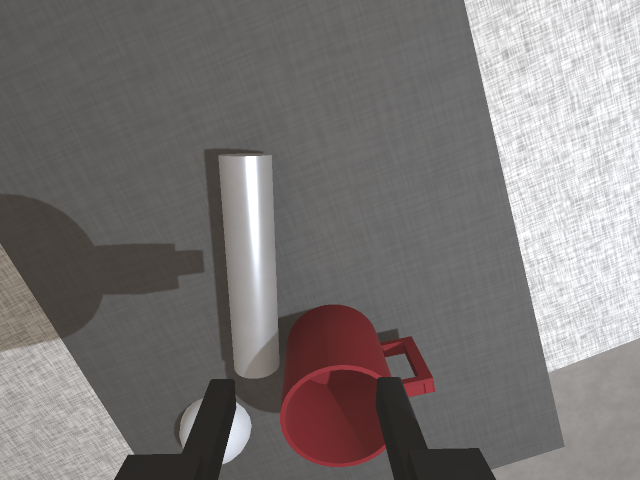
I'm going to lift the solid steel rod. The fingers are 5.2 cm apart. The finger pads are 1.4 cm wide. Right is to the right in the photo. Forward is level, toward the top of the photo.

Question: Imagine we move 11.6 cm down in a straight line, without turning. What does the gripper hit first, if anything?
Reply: Nothing
